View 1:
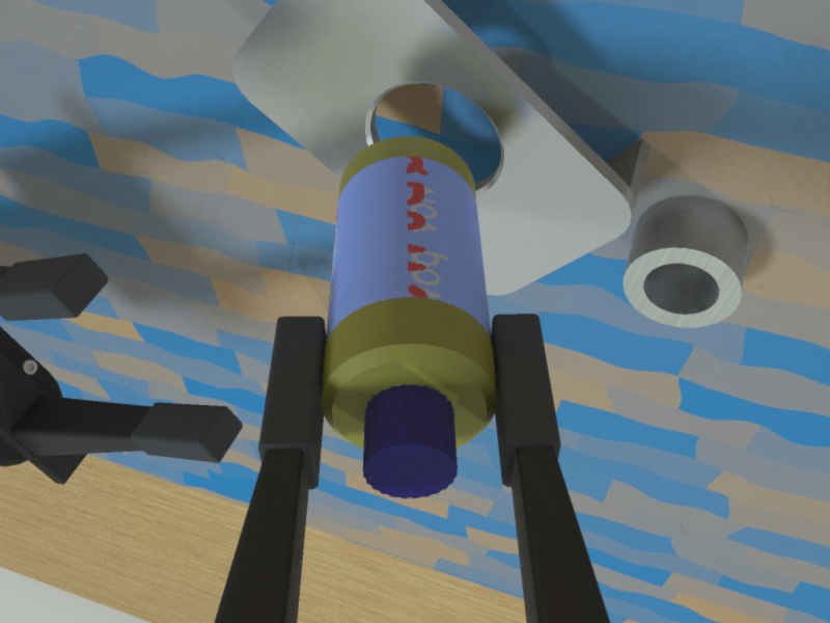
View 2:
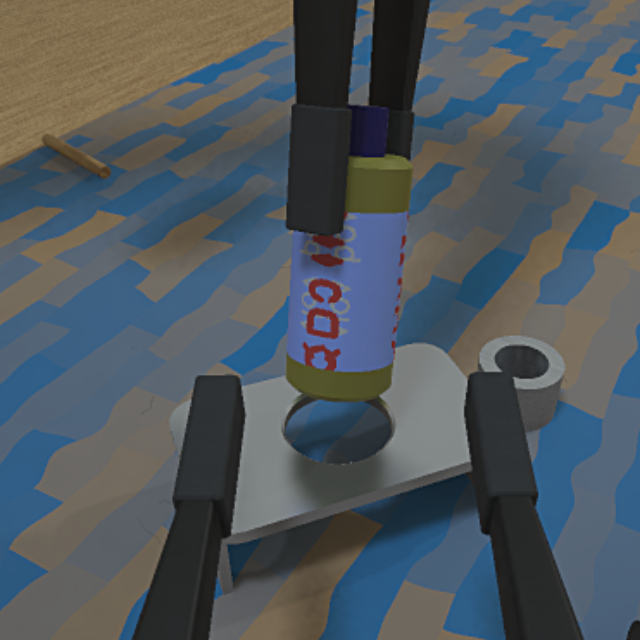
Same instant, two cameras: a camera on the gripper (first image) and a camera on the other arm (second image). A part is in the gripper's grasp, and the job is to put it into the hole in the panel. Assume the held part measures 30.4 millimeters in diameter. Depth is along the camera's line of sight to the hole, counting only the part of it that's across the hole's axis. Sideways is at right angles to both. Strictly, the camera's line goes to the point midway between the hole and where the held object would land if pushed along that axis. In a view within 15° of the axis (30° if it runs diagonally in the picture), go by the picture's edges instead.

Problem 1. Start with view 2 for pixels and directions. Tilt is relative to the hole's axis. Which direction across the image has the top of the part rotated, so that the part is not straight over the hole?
Right

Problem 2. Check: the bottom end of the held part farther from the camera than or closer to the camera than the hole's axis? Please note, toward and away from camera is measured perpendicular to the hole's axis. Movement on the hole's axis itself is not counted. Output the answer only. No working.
closer

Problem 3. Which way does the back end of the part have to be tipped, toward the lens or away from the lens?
Toward the lens

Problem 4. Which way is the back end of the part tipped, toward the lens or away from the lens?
Away from the lens

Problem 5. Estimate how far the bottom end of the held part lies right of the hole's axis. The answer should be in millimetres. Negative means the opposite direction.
0

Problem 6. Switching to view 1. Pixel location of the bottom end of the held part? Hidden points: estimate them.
[407, 189]

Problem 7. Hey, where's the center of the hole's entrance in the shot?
[433, 145]

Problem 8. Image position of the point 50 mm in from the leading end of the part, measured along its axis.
[408, 352]

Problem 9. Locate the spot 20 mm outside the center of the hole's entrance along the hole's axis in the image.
[405, 200]

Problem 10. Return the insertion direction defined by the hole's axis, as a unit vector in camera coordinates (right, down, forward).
[0.32, -0.73, 0.60]

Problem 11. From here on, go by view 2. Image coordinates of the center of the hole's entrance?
[338, 422]

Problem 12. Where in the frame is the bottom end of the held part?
[338, 384]

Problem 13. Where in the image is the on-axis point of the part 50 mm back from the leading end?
[351, 209]

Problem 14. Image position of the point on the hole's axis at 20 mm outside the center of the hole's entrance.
[338, 371]

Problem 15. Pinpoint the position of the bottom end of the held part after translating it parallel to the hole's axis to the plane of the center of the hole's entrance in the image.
[338, 425]

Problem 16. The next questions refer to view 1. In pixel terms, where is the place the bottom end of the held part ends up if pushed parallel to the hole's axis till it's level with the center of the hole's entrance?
[429, 146]

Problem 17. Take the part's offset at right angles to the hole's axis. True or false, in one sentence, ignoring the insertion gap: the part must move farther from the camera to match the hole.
False, it must not move farther from the camera.

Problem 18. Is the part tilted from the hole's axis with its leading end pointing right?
no

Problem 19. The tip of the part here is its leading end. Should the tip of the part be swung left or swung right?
It should be swung right.

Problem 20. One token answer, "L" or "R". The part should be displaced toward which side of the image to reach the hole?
R

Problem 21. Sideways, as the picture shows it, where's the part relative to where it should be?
Too far left
